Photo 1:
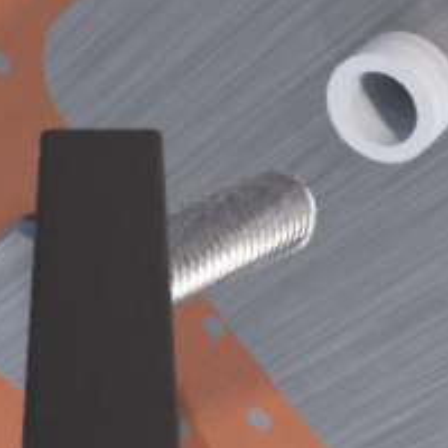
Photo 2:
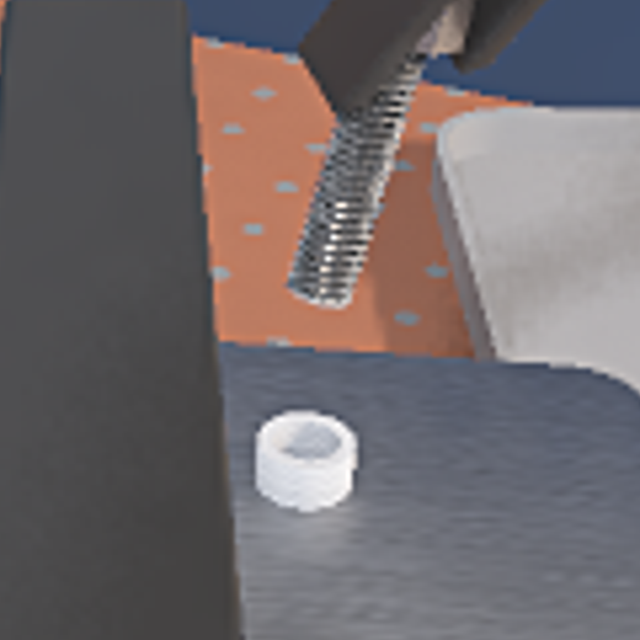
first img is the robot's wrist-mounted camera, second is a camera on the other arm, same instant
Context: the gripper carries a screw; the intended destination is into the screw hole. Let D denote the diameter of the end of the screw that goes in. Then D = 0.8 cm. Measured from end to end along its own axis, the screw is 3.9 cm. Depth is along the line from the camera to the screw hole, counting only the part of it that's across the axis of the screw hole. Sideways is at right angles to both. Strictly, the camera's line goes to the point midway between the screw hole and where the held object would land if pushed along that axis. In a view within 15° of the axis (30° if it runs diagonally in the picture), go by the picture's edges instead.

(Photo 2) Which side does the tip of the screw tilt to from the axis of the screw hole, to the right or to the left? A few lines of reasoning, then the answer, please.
Tip at (317, 294)
20 mm back along its center line: (367, 131)
If it were straight, that would be at (331, 138)
The difference has a component of 35.4 px to the right
At about 9.06 px/mm, that's 35.4 / 9.06 = 3.9 mm
Its tail end leans asin(3.9 / 20) = 11° that way, so its tip points to the left
So: left

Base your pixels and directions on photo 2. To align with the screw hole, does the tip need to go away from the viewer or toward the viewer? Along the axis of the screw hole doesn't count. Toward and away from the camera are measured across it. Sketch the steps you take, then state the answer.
Photo 2: tip at (317, 294), screw hole at (306, 440)
Photo 1: tip at (279, 211), screw hole at (379, 109)
Let g be the gap along the axis, d the offset away from photo 2's camera, and s the offset to the right in photo 2
s ≈ -0.2 mm
In photo 2 it looks 16.8 mm out along the axis: 0.82 g + 0.57 d = 16.8
In photo 1 it looks 0.7 mm across the axis (down is positive): -0.99 d + 0.12 s = 0.7
Solving: g = 21.0 mm, d = -0.7 mm
So: away

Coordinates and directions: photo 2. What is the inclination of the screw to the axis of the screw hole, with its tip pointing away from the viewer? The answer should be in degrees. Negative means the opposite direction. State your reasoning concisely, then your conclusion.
If it were straight, the screw would be seen about 59° from end-on
It's seen about 71° from end-on
Its tail end leans 71 - 59 = 12° away from the viewer, so its tip points toward the viewer
So: -12

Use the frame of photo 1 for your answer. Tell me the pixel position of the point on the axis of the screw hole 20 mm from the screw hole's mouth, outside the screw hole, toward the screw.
(281, 199)

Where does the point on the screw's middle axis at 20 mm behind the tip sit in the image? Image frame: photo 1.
(164, 258)

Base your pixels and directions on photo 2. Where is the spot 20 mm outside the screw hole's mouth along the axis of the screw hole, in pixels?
(319, 298)

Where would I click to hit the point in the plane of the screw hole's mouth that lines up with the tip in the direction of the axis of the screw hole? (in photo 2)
(304, 443)

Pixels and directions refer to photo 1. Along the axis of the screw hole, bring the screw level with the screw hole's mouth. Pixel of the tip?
(382, 115)

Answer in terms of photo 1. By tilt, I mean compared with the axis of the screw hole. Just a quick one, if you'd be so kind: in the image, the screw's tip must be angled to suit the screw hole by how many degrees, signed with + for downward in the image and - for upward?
-10°

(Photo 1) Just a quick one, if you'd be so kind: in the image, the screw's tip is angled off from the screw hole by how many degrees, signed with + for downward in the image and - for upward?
+10°
